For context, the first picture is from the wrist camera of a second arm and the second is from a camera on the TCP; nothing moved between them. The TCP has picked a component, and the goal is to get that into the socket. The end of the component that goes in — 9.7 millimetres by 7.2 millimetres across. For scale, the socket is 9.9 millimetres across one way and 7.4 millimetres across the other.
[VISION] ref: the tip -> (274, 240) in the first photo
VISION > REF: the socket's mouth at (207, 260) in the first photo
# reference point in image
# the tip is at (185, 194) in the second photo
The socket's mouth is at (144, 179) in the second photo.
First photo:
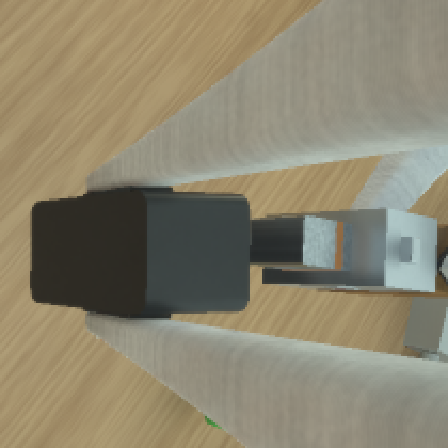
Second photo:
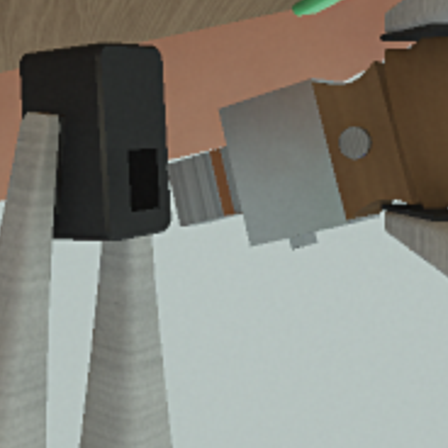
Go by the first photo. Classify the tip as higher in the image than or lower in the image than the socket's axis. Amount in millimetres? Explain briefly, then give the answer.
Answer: Tip at (274, 240), socket at (207, 260)
Gap along the axis ≈ 10.5 mm
Pushed straight in, it lands at (218, 240)
Its miss has a component of 20.2 px toward the top of the picture
Scale that way ≈ 6.79 px/mm
Offset = 20.2 / 6.79 = 3.0 mm
Final answer: higher, 3.0 mm
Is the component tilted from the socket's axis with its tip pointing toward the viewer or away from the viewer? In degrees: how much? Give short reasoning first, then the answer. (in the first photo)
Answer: Tip at (274, 240)
30 mm back along its center line: (380, 257)
If it were straight, that would be at (418, 242)
The difference has a component of 34.5 px away from the viewer
At about 5.43 px/mm, that's 34.5 / 5.43 = 6.4 mm
Its rear end leans asin(6.4 / 30) = 12° that way, so its tip points toward the viewer
Final answer: toward, 12°
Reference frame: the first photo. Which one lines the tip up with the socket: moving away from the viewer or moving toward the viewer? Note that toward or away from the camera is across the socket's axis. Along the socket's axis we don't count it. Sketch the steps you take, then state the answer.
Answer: The first photo: tip at (274, 240), socket at (207, 260)
The second photo: tip at (185, 194), socket at (144, 179)
Let g be the gap along the axis, d the offset away from the first photo's camera, and s the offset downward in the first photo
s ≈ -3.0 mm
In the first photo it looks 9.5 mm out along the axis: 0.76 g - 0.65 d - 0.01 s = 9.5
In the second photo it looks 2.5 mm across the axis (down is positive): -1.0 d - 0.06 s = 2.5
Solving: g = 10.5 mm, d = -2.3 mm
Final answer: away
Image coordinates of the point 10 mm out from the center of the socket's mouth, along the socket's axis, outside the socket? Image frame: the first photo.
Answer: (260, 260)
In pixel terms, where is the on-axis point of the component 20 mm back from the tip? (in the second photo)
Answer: (299, 162)
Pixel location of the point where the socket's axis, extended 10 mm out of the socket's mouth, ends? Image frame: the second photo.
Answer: (193, 178)
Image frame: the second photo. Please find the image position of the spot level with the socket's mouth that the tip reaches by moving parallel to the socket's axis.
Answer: (133, 195)
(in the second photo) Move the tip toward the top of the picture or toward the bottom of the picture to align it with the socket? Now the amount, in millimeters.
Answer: up, 2.5 mm
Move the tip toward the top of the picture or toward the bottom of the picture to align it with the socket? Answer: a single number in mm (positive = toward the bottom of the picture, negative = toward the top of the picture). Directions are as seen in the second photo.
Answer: -2.5
